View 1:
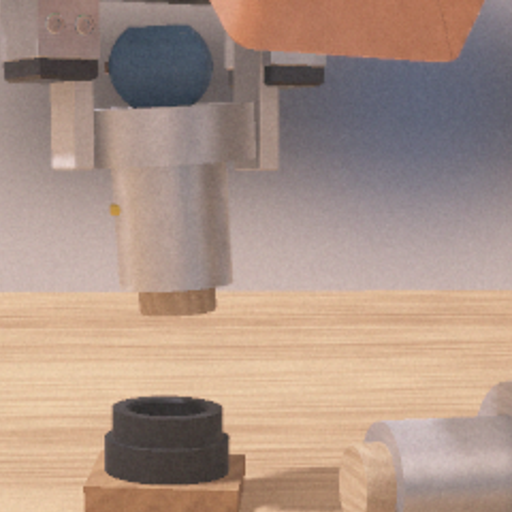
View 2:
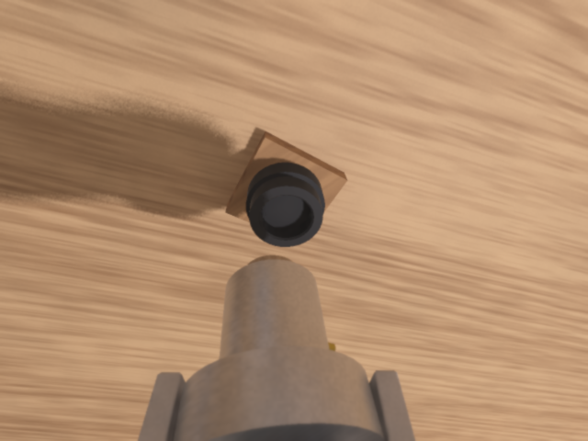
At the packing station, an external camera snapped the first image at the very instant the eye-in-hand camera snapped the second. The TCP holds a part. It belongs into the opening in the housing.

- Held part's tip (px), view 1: (178, 312)
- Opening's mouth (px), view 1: (167, 407)
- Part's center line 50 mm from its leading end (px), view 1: (166, 129)
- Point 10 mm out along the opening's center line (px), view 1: (167, 372)
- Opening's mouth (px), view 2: (286, 218)
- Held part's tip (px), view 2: (270, 274)
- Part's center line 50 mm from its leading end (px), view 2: (279, 431)
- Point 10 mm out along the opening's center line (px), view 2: (287, 233)
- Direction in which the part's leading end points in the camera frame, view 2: [-0.10, -0.64, 0.77]
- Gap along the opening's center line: 25.2 mm
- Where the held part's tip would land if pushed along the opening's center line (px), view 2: (271, 233)
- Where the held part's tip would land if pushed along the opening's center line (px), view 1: (177, 400)
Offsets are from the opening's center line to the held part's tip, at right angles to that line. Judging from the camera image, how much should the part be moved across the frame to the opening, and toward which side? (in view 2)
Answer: 6.6 mm toward the right
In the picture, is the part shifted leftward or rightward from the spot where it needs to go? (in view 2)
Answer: It's shifted leftward.
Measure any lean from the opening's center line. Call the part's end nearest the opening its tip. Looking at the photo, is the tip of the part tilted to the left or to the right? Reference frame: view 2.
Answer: To the left.
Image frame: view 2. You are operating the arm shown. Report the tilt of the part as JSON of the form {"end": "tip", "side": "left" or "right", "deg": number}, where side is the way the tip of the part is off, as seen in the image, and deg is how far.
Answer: {"end": "tip", "side": "left", "deg": 3}
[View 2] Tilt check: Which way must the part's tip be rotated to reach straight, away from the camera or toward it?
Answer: The tip must be rotated 5° away from the camera.
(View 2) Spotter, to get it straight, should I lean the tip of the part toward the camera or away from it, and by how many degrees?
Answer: Away from the camera, 5°
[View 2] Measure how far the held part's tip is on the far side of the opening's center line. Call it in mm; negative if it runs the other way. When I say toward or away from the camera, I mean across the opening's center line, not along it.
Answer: 7.3
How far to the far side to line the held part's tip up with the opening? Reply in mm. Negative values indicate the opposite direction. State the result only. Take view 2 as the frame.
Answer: -7.3
